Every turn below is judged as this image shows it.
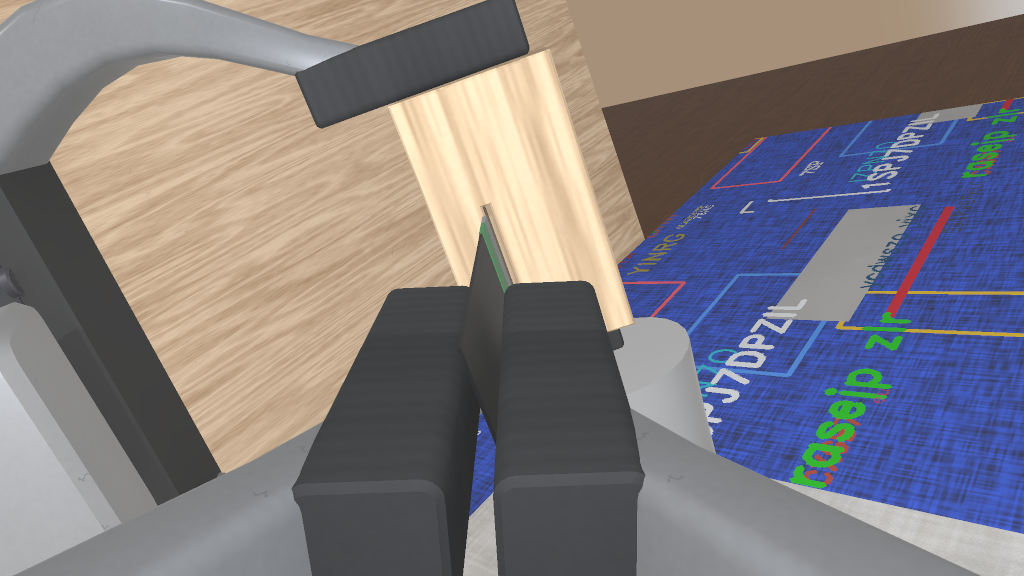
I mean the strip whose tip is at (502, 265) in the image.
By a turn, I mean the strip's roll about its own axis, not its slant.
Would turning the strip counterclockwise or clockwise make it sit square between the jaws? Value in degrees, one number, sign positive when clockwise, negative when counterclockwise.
16
